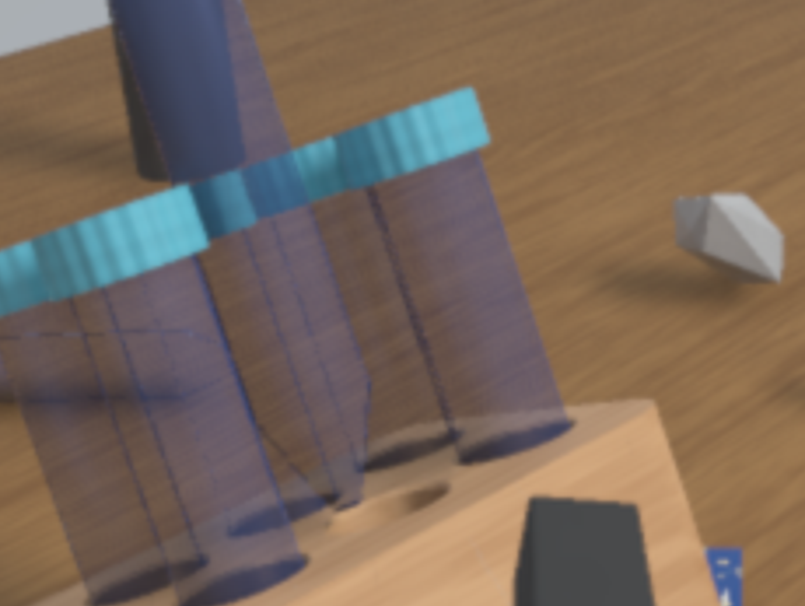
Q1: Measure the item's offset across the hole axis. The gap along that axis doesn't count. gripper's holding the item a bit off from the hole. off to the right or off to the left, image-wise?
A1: to the left
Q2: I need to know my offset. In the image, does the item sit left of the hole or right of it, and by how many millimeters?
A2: Left of it, 6.3 mm
